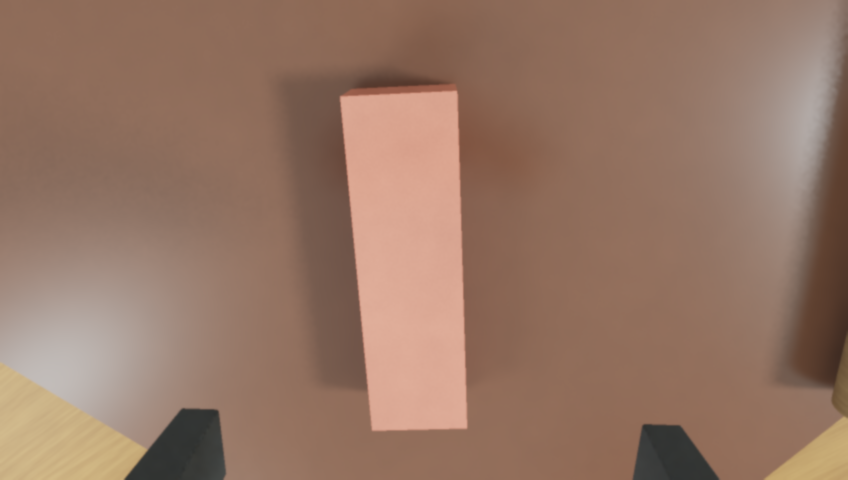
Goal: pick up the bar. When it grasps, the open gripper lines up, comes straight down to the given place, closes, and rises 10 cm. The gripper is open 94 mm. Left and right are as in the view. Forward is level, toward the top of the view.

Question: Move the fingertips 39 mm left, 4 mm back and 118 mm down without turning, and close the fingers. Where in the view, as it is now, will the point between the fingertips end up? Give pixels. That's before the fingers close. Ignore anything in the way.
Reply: [341, 266]

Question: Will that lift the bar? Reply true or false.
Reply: false
